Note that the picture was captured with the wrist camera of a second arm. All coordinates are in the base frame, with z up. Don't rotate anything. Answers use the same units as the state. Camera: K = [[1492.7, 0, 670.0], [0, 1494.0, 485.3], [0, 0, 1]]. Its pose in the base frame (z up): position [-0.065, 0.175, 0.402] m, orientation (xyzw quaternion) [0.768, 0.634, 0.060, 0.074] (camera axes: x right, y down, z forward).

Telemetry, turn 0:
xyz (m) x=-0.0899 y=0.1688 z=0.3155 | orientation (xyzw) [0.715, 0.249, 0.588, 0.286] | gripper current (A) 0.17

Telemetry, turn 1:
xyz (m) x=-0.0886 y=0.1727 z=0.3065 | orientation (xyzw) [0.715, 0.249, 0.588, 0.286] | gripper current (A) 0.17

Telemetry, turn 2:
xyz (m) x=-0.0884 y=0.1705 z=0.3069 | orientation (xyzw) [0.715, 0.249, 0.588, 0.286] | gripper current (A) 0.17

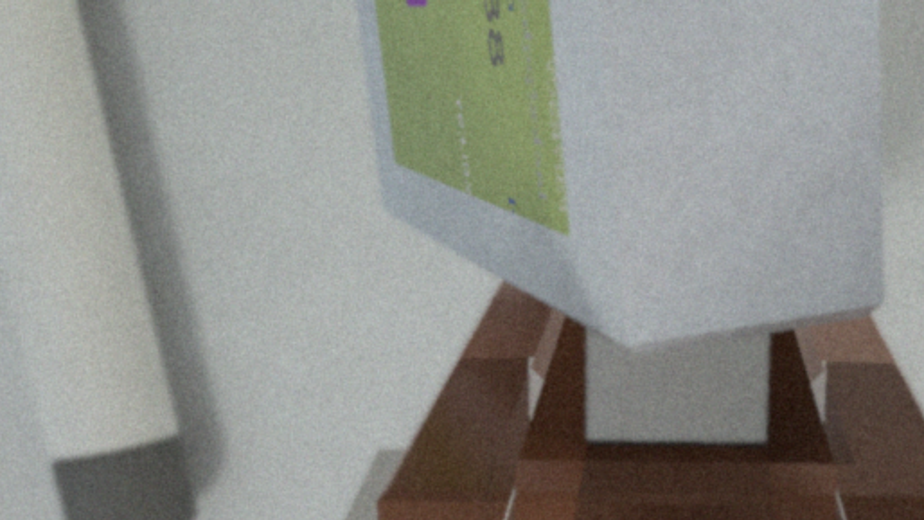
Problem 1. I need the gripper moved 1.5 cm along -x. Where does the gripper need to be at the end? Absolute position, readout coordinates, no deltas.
x=-0.1034 y=0.1705 z=0.3069

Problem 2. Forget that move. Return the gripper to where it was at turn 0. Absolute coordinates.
x=-0.0899 y=0.1688 z=0.3155

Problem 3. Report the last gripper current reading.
0.17 A

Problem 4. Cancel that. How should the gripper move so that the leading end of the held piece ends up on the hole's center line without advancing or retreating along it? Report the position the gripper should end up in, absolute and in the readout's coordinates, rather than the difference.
x=-0.0870 y=0.1770 z=0.3074
